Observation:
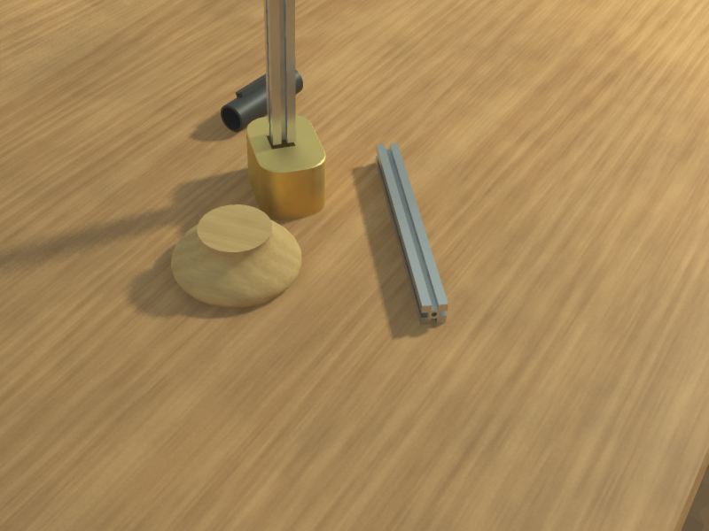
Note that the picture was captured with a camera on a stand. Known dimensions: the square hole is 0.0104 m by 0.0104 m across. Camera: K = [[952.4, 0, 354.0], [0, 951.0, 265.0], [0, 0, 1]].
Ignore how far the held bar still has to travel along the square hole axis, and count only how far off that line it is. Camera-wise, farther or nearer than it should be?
Farther
